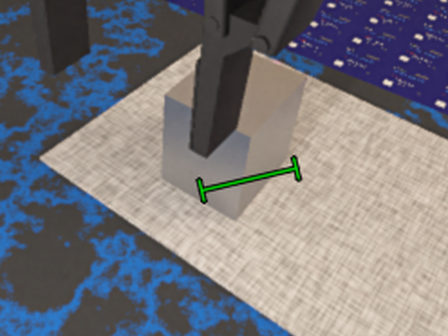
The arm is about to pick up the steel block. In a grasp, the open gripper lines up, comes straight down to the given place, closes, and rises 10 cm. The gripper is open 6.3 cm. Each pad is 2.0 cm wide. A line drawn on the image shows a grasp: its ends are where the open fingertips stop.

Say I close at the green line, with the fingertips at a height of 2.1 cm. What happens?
It slips out as the fingers close.
